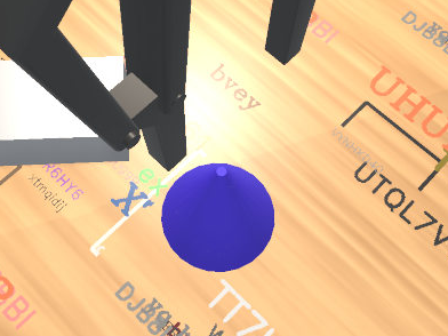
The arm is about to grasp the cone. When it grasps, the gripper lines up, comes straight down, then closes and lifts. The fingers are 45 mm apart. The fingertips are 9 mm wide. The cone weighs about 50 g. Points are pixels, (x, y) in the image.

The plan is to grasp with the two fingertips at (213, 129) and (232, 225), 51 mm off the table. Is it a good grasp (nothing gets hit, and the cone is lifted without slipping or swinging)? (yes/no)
yes
